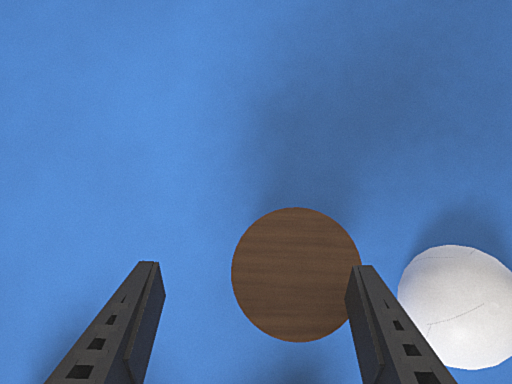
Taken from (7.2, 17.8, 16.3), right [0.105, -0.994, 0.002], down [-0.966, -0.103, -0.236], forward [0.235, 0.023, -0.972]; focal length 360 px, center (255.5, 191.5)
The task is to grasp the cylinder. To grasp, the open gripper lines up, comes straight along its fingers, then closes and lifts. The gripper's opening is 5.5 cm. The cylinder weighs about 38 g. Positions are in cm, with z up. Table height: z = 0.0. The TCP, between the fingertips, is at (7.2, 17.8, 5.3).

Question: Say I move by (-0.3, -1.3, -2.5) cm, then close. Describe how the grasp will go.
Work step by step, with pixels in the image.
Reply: Open fingertips: (215, 291) and (367, 293)
Their height above the table: 2.8 cm
Way in: clear.
The fingers overlap it by 2.1 cm from their tips.
Width at the pads: 4.1 cm
Once gripped, the pads press on it about 5° from head-on.
Weight: about 38 g
Center of mass: (290, 273)
The pads can hold that.
Answer: It's held firmly, and lifts cleanly.

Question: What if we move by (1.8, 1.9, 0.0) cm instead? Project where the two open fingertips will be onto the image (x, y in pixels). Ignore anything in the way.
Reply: (113, 213) and (290, 216)

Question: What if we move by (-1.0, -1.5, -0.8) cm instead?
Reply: (211, 316) and (388, 320)
